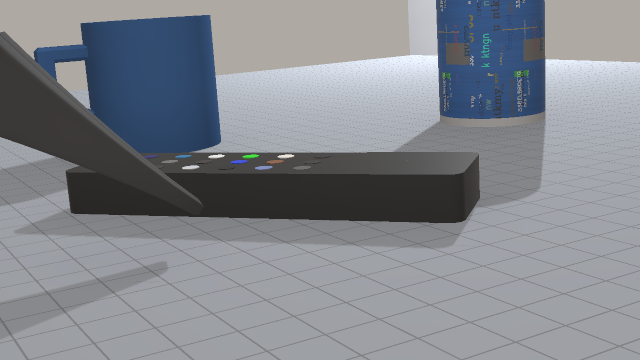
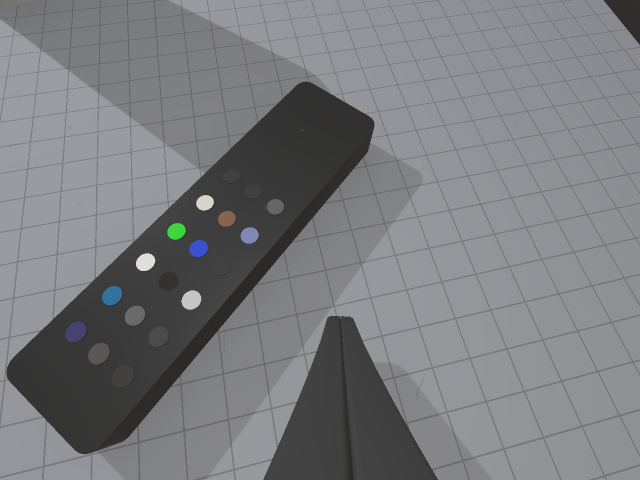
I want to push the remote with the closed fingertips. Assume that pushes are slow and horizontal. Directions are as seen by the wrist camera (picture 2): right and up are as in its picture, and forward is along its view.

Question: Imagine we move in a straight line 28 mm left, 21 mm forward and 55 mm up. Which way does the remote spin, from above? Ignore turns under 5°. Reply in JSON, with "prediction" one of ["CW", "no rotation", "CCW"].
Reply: {"prediction": "CCW"}

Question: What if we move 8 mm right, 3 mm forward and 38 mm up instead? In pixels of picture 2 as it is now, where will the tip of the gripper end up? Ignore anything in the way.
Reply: (359, 218)

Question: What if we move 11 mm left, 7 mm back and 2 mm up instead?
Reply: (310, 318)

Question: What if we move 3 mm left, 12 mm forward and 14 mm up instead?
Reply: (330, 279)
